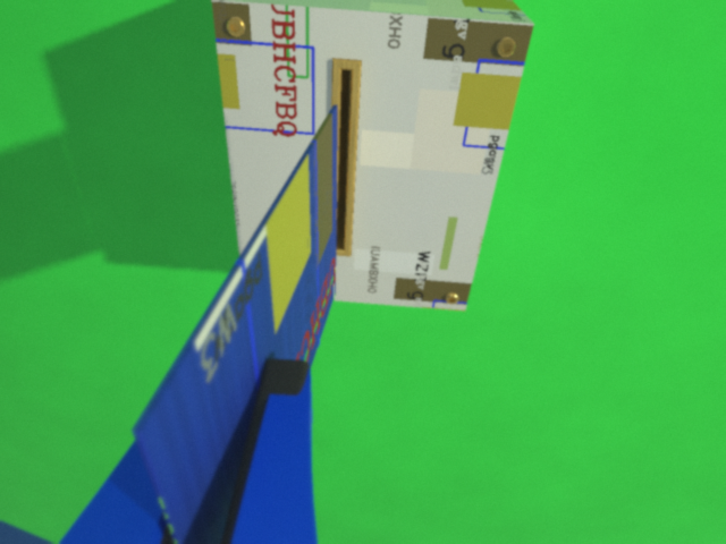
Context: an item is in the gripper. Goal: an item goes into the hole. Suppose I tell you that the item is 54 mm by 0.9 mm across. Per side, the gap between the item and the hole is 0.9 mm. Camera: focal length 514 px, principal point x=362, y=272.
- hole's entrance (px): x=342, y=171
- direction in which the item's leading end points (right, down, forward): [0.16, -0.59, 0.79]
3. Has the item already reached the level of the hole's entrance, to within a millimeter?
no
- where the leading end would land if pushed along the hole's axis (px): x=342, y=171
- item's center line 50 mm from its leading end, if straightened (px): x=306, y=358
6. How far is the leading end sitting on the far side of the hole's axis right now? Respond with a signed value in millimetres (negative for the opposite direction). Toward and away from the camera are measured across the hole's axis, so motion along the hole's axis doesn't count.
+0.1
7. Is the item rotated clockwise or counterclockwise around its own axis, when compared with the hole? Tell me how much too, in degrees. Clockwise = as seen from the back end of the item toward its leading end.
counterclockwise, 1.1°
